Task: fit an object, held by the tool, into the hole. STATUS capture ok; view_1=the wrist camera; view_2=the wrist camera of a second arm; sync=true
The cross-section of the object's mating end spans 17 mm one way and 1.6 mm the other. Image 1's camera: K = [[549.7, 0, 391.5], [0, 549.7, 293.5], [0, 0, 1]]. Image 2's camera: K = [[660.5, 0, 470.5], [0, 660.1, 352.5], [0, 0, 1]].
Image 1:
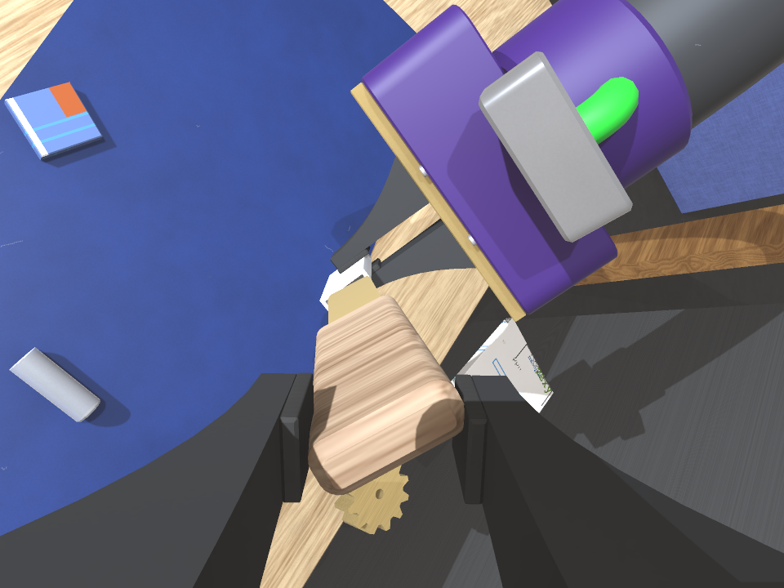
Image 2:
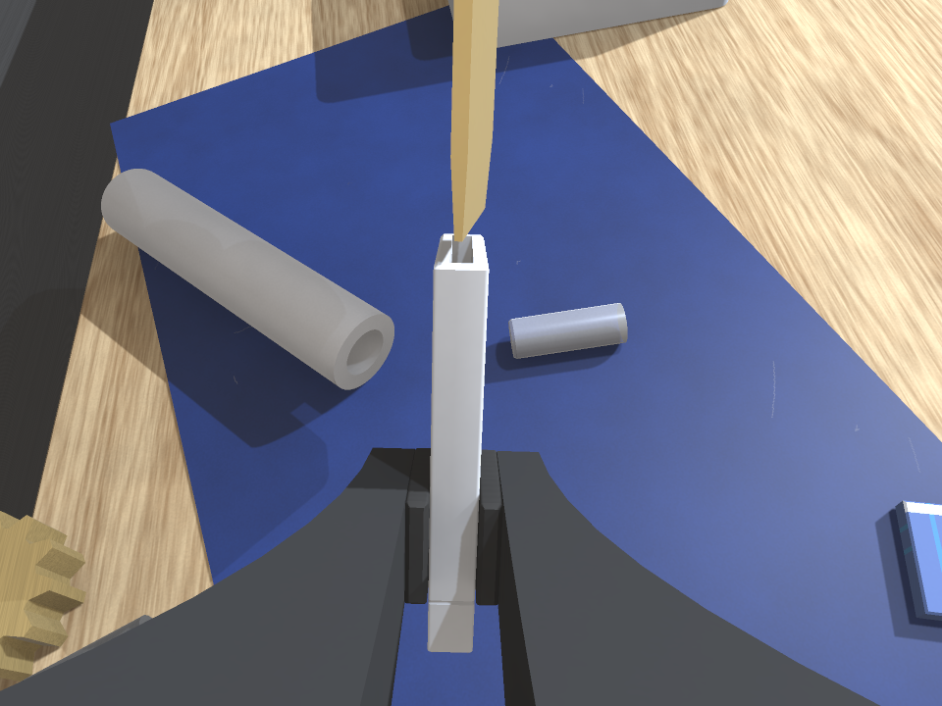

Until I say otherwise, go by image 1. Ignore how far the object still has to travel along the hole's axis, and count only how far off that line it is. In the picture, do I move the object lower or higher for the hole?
Move it lower in the picture.
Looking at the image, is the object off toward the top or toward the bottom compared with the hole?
It's off toward the top of the image.
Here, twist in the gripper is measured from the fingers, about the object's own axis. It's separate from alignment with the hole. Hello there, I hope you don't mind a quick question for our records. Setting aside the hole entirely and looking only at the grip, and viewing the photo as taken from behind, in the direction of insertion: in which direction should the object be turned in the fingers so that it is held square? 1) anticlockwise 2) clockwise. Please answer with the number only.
2
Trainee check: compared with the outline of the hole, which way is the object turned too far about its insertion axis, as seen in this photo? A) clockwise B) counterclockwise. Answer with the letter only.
A
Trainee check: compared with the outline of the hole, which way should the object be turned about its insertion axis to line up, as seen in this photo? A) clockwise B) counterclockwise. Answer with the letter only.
B
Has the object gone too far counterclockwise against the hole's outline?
No
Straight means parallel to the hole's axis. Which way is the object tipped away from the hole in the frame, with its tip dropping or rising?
dropping
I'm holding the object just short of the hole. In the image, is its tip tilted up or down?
Down
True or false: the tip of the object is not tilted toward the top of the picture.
True
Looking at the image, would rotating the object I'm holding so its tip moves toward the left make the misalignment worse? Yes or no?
Yes
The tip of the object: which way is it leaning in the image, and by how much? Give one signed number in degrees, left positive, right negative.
5°
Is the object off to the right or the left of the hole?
It's off to the right.
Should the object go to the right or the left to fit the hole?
It should go to the left.
